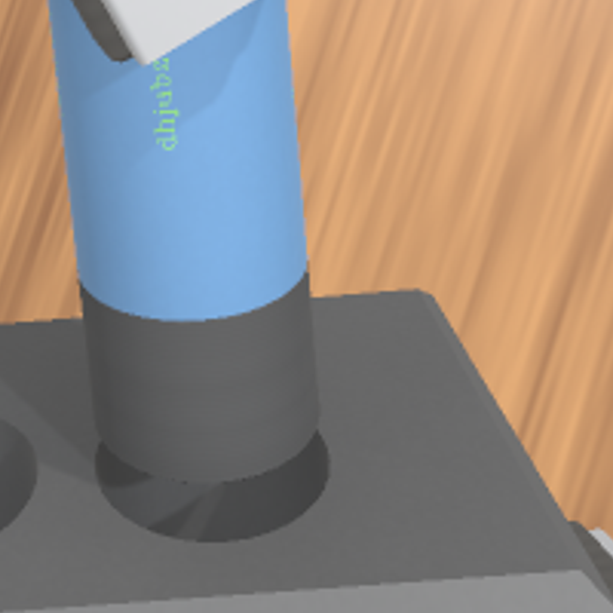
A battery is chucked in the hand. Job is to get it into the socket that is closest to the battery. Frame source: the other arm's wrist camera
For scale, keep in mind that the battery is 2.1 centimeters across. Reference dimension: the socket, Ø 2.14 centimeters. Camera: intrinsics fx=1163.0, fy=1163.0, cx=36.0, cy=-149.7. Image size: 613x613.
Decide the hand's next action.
Shift the battery 2.6 mm closer to the camera. Then push it straight in.
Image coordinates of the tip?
[205, 410]
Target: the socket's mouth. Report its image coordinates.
[210, 457]
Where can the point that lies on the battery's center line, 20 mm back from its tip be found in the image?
[185, 209]
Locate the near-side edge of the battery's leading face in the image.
[212, 486]
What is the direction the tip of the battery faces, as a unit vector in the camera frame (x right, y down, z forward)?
[0.11, 0.99, 0.13]
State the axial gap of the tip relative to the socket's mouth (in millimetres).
2.9
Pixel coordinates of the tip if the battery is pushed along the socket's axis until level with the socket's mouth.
[208, 439]
